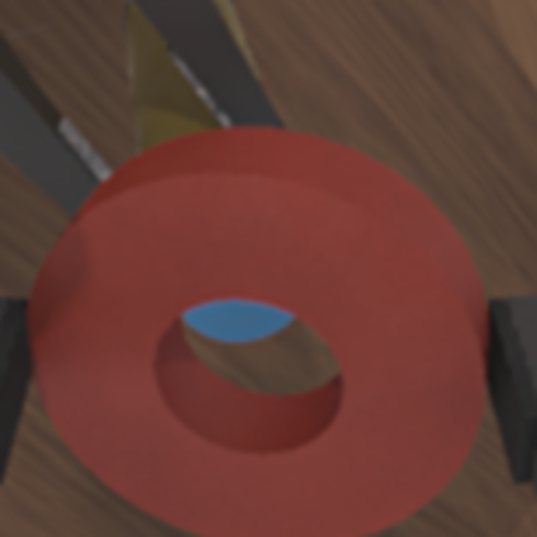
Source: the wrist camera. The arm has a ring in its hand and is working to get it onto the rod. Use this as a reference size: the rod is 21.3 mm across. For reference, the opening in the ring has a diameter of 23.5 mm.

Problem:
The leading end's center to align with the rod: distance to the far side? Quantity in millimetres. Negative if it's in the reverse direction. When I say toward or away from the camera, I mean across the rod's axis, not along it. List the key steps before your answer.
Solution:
Leading end at [267, 323], rod at [242, 287]
Gap along the axis ≈ 31.4 mm
Pushed straight on, it lands at [237, 208]
Its miss has a component of 77.5 px to the near side
Scale that way ≈ 5.41 px/mm
Offset = 77.5 / 5.41 = 14.3 mm
So: 14.3
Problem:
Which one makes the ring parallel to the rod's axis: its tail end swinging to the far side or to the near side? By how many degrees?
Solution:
far side, 5 degrees
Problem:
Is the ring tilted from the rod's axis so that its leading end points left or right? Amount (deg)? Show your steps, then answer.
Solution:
Leading end at [267, 323]
10 mm back along its center line: [252, 367]
If it were straight, that would be at [279, 368]
The difference has a component of 26.5 px left
At about 8.15 px/mm, that's 26.5 / 8.15 = 3.3 mm
Its tail end leans asin(3.3 / 10) = 19° that way, so its leading end points right
So: right, 19 degrees
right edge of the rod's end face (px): [307, 271]
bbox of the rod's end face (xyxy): [175, 230, 308, 341]
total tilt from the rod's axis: 20 degrees
